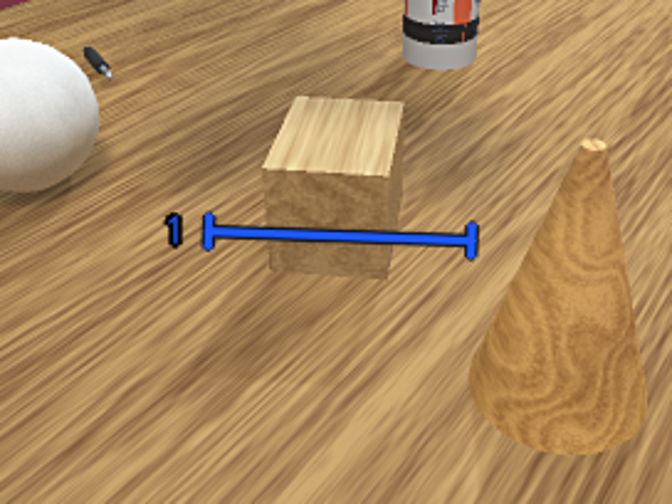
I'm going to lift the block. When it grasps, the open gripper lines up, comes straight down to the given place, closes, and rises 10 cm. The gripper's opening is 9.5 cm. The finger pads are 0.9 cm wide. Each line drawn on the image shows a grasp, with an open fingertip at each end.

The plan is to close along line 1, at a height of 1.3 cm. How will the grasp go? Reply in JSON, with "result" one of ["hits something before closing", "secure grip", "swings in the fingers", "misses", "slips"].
{"result": "secure grip"}
